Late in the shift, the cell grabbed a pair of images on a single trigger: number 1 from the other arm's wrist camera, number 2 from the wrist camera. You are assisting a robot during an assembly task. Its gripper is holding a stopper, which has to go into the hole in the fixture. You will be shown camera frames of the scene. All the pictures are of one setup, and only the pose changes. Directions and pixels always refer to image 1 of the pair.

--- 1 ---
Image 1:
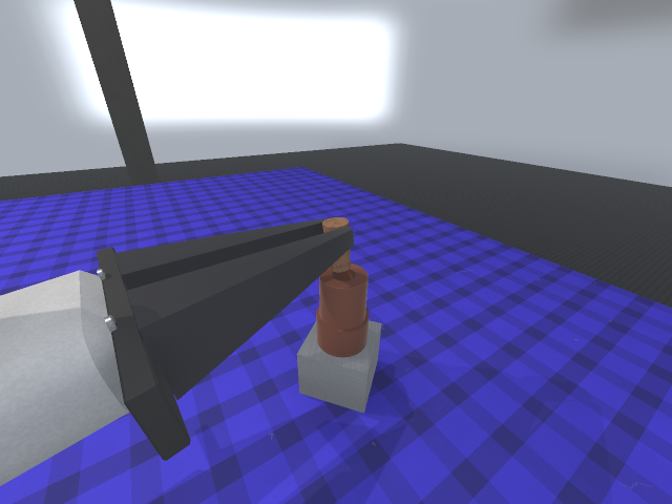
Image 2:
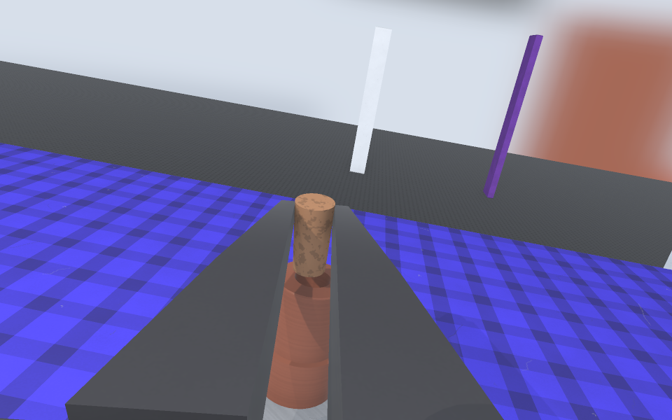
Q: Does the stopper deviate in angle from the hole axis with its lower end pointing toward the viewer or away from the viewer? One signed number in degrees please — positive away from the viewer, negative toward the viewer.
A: +1
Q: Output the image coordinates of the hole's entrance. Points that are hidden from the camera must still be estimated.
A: (343,274)
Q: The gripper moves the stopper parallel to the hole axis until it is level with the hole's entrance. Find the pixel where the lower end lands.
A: (339,273)

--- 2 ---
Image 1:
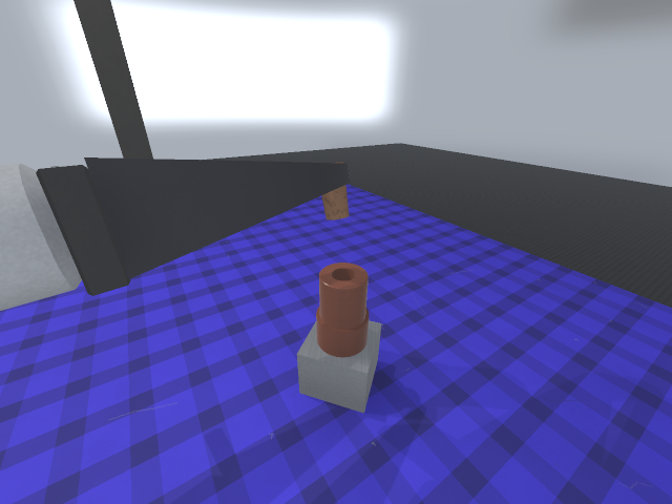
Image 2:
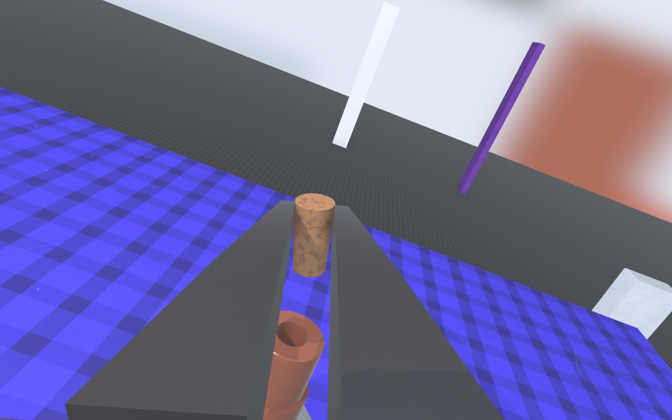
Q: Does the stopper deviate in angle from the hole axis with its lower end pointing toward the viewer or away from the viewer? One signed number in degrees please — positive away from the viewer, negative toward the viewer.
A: -10
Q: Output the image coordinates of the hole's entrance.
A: (343,274)
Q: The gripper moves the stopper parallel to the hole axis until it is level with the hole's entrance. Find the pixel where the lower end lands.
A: (336,272)

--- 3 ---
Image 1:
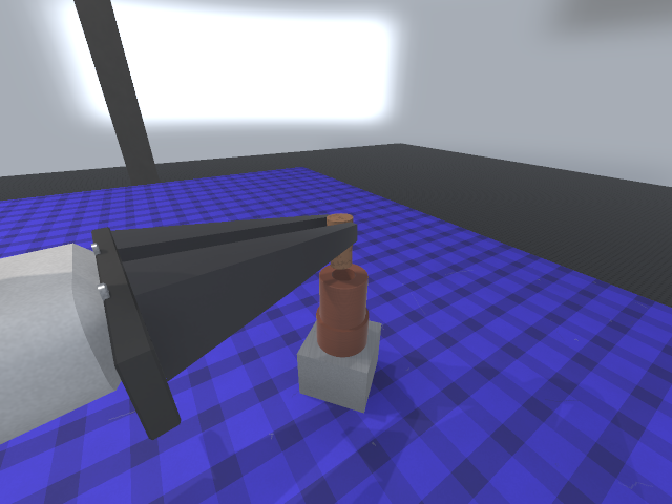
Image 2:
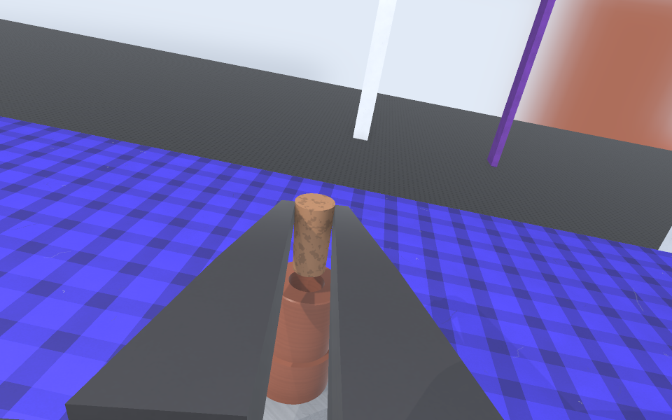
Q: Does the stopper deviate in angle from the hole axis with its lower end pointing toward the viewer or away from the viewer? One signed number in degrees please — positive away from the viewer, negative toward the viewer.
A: -3
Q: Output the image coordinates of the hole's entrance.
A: (343,274)
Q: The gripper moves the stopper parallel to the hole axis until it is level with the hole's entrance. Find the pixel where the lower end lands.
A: (340,275)

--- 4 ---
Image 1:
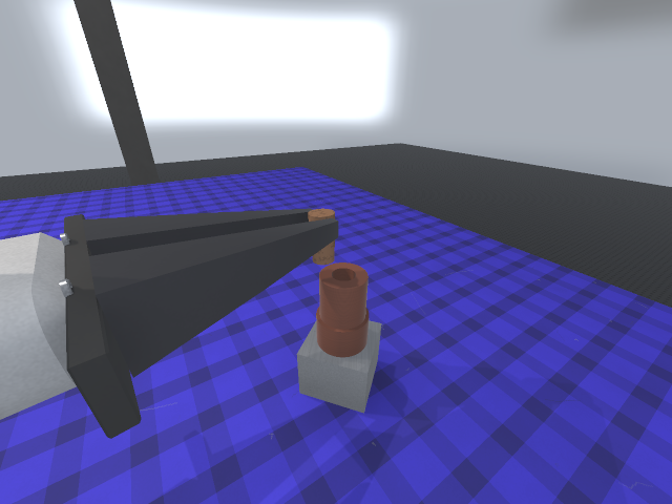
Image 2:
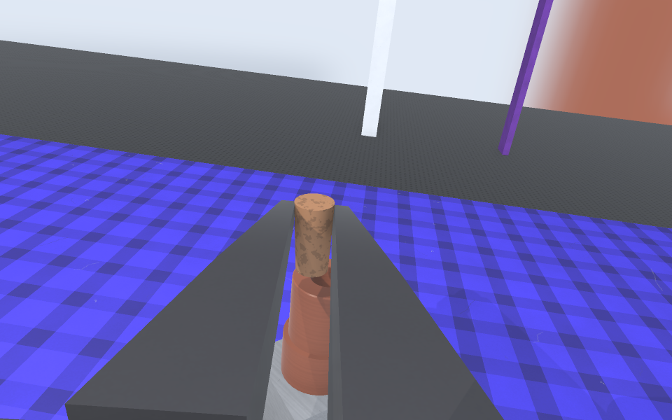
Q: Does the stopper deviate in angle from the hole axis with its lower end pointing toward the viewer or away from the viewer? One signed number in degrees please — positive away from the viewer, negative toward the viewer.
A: -2
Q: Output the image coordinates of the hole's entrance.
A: (343,274)
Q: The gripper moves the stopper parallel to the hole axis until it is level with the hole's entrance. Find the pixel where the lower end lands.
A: (323,275)
